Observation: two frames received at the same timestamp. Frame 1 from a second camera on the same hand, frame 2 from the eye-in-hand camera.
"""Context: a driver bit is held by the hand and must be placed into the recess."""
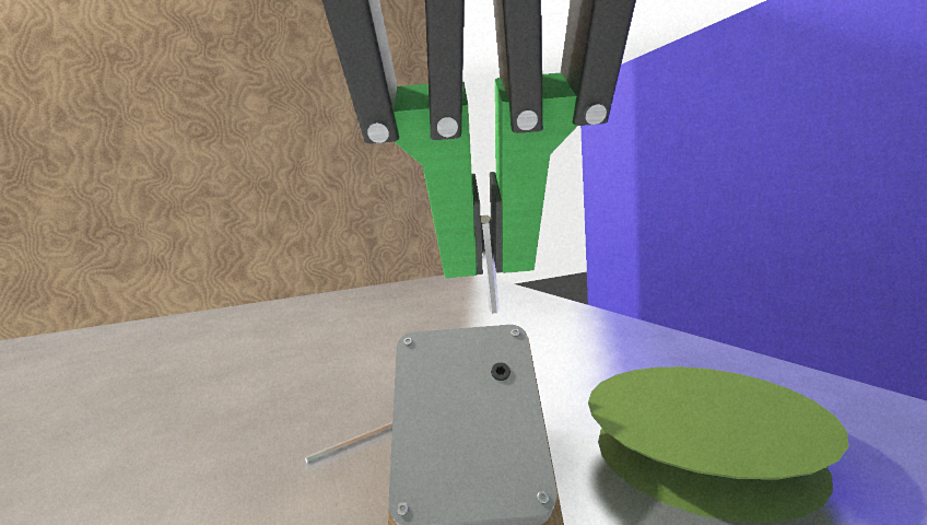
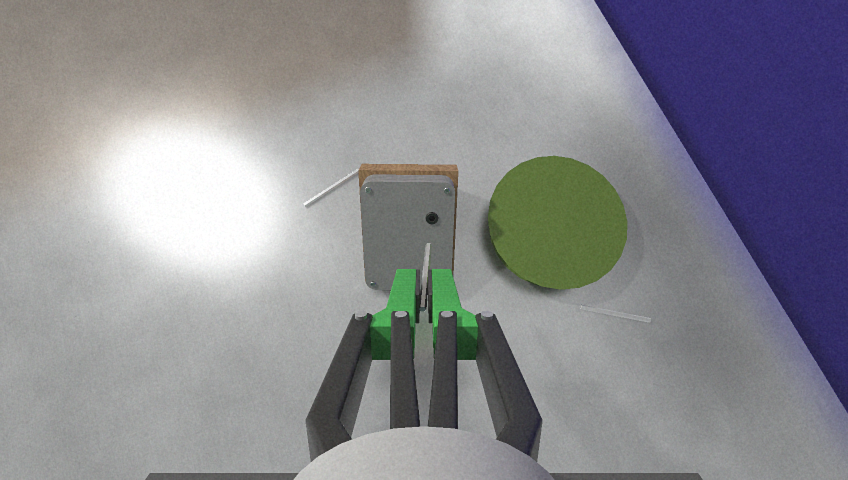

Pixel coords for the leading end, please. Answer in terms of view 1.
[494, 309]
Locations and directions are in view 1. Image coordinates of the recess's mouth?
[500, 370]
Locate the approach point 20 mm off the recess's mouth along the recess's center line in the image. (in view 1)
[501, 346]
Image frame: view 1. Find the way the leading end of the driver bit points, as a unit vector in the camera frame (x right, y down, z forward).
[0.11, 0.56, 0.82]
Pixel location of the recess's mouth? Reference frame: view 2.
[431, 218]
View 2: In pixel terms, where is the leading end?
[428, 245]
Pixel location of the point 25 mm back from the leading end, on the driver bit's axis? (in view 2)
[426, 272]
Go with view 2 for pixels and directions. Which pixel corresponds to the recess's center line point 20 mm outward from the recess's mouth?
[432, 231]
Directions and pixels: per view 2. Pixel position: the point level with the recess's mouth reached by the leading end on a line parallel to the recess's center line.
[428, 216]
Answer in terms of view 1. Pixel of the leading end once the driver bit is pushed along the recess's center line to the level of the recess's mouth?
[494, 367]
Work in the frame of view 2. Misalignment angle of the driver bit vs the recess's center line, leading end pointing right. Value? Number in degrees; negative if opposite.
4
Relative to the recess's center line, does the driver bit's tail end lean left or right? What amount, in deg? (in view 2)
4° left
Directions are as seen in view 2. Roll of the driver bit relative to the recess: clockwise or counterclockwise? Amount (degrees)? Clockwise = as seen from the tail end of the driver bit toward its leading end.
Can't tell exactly from this view: somewhere between 23° clockwise and 11° counterclockwise. A closer look or another angle would help.
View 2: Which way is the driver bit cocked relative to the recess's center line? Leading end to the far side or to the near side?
near side
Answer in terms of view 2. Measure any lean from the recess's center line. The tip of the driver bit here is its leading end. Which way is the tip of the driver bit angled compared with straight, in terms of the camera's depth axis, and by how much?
Toward the camera, 8°
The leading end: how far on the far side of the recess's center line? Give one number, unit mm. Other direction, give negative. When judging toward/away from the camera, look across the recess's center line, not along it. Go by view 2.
-1.7
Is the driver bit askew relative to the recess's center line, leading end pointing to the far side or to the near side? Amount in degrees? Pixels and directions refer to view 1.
8° to the far side
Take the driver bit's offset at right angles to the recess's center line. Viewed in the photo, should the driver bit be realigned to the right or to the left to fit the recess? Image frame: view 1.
Right
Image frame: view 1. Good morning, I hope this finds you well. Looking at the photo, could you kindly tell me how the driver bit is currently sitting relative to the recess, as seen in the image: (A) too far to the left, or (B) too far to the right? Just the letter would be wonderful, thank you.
A
